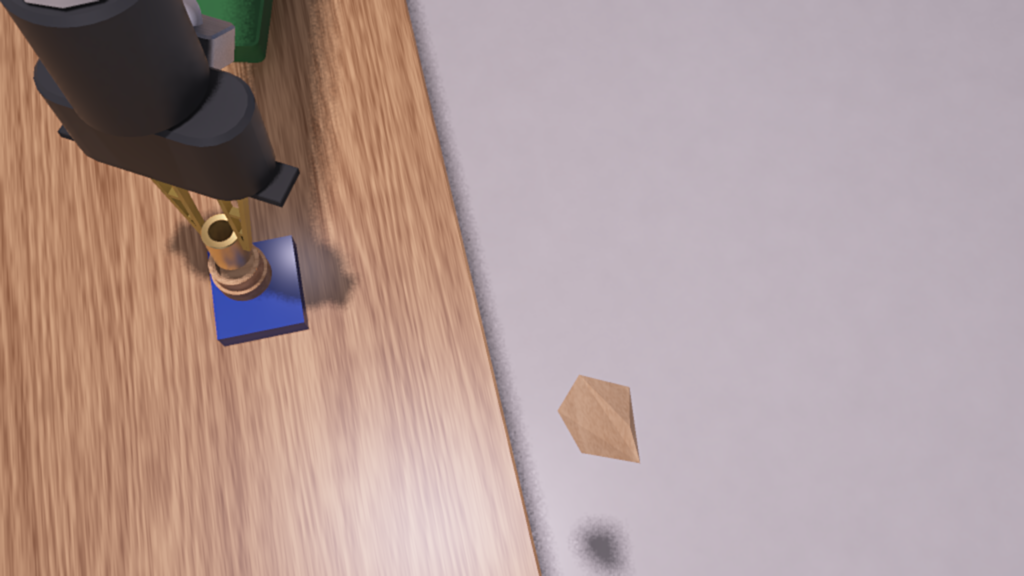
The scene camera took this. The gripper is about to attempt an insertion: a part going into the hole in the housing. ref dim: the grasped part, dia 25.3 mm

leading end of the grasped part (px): (232, 252)
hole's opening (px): (233, 261)
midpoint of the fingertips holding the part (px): (226, 241)
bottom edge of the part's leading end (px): (230, 269)
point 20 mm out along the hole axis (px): (224, 249)
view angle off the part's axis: 30.3°
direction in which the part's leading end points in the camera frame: [-0.05, 0.41, 0.91]
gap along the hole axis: 7 mm
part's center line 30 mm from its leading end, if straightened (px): (219, 234)
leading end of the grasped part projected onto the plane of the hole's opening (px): (235, 256)
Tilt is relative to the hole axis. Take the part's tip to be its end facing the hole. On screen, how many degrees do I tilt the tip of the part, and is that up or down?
4.1°, up
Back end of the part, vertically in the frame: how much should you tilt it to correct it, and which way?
4.1°, down
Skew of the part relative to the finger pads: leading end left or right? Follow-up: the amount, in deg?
0.0°
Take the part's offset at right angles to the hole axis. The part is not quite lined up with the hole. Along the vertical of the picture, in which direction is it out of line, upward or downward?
Upward
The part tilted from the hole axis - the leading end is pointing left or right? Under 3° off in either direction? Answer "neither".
neither
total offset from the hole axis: 3 mm
